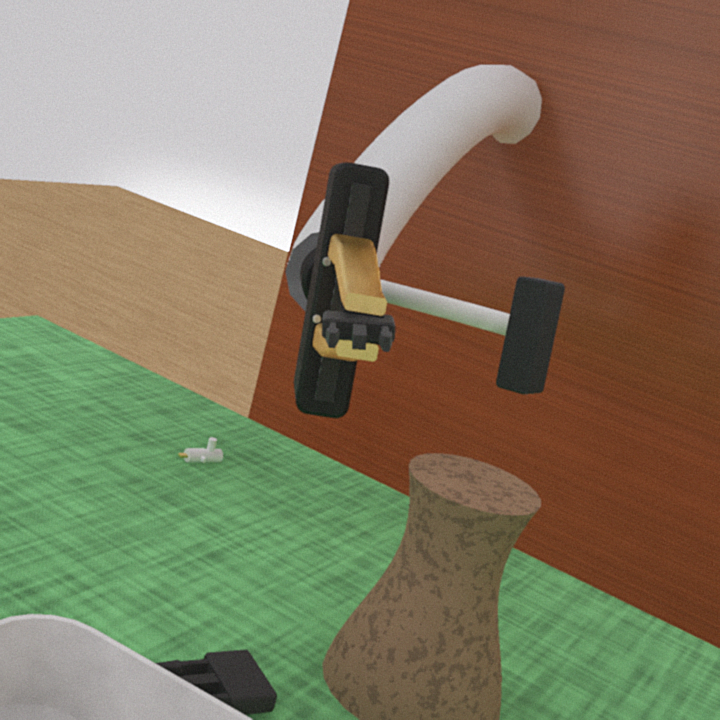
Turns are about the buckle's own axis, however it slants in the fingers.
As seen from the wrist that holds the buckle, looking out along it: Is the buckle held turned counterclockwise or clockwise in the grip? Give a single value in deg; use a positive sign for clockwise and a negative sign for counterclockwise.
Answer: 6

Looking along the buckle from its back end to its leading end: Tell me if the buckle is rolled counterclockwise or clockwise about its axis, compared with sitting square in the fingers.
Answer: clockwise
